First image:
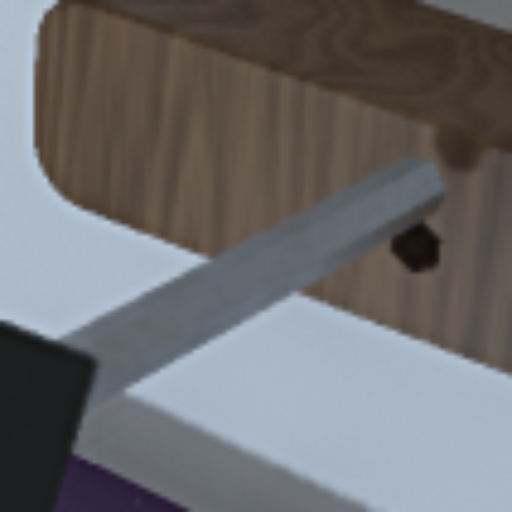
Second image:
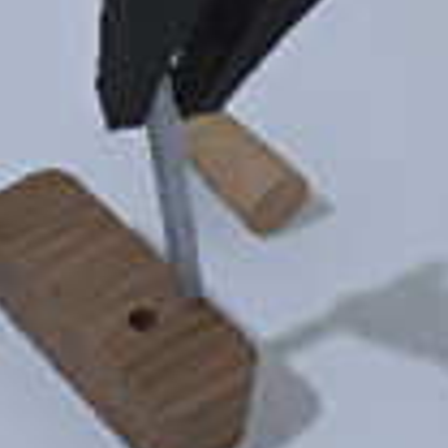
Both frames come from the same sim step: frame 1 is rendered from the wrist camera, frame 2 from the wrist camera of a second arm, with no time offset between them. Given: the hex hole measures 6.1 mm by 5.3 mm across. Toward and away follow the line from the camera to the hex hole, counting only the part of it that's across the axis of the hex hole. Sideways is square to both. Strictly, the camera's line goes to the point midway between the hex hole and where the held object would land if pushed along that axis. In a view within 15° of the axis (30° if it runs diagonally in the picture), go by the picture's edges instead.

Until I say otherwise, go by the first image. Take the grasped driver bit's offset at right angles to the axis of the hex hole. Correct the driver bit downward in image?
Yes
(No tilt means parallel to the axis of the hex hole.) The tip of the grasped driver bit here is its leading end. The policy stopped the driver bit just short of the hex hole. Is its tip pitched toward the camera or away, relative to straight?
Its tip is pitched toward the camera.
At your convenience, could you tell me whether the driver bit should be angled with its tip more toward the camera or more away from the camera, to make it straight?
Away
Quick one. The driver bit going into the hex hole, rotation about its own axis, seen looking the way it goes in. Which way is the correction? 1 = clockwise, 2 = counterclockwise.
2
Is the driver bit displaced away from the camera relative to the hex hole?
No
